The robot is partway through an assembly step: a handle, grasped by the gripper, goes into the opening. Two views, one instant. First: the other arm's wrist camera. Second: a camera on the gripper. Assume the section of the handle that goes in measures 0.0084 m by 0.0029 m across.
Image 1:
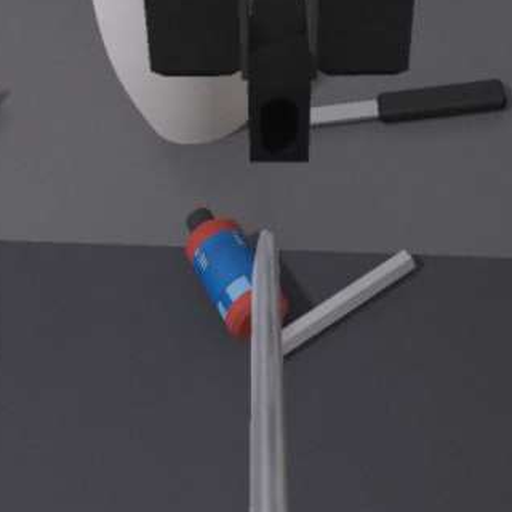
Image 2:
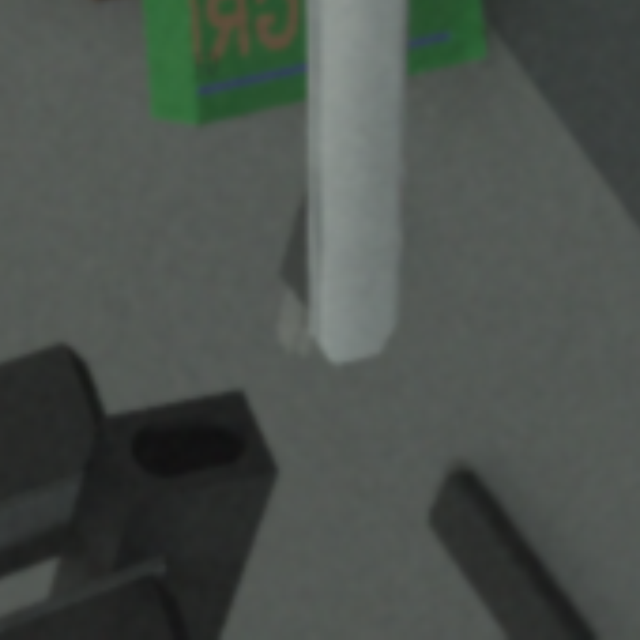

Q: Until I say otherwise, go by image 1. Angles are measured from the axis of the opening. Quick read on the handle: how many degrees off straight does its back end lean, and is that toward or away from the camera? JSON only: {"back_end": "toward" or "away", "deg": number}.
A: {"back_end": "toward", "deg": 16}
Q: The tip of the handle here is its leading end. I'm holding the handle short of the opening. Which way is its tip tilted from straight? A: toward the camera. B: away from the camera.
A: B
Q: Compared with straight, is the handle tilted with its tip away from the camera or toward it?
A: It's tilted with its tip away from the camera.
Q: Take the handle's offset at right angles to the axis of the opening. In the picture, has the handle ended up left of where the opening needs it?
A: Yes
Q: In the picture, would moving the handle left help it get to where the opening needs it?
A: No
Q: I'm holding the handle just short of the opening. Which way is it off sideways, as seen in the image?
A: Left.
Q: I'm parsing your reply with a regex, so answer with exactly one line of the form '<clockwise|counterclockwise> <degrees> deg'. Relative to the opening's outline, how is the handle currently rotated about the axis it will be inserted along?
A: clockwise 9 deg
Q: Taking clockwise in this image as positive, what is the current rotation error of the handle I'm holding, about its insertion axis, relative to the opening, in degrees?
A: +9°
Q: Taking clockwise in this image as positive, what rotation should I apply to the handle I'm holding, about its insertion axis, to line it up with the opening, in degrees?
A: -9°
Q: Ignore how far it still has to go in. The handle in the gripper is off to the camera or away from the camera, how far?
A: Away from the camera, 13 mm.
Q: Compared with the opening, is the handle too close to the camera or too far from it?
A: Too far
